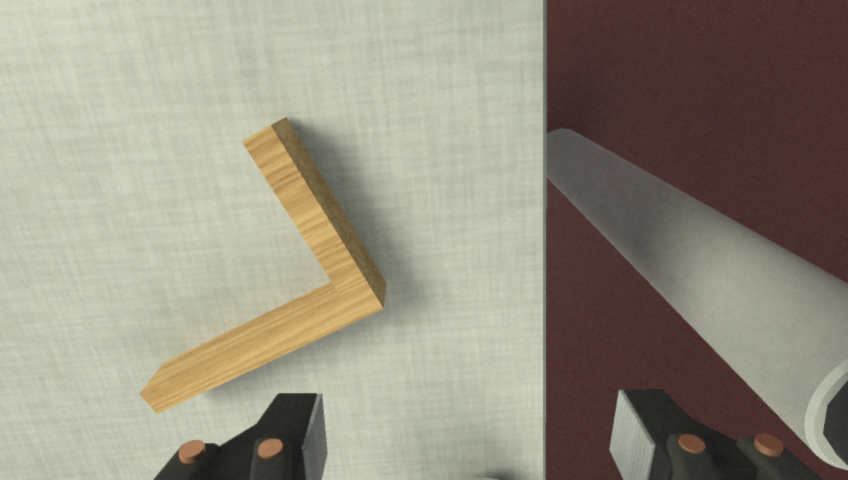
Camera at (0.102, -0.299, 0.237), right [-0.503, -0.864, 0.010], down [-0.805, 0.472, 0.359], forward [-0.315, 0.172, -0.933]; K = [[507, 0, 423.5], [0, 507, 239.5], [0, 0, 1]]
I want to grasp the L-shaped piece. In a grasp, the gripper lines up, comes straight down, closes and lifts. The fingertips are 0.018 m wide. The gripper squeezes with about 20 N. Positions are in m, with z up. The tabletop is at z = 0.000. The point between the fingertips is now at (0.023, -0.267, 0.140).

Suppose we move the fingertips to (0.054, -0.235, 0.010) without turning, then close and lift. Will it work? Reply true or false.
true
